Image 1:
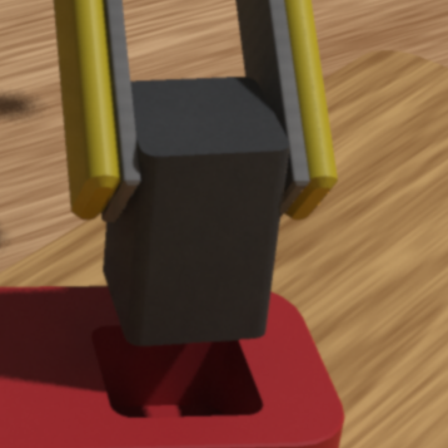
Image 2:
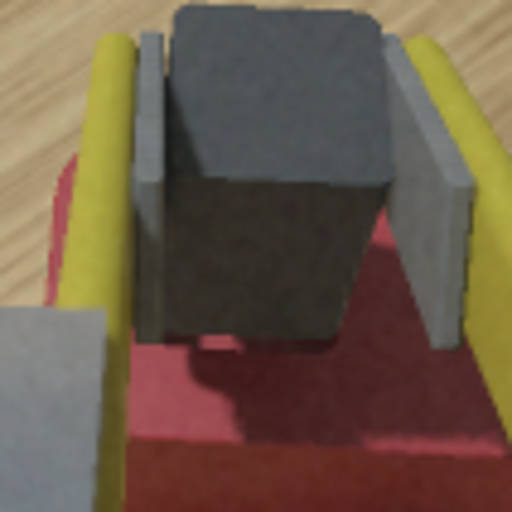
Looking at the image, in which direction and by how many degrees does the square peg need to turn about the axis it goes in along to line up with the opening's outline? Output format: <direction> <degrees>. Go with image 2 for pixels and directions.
clockwise 2
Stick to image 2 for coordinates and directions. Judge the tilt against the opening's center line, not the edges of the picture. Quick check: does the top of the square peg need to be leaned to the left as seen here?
Yes.
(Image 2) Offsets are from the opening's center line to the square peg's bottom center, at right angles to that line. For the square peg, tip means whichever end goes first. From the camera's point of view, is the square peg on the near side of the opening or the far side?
The near side.
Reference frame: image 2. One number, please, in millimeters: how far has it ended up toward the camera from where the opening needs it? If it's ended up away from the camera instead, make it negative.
+3.8 mm
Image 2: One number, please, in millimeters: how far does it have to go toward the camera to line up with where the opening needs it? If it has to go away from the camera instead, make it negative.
-3.8 mm
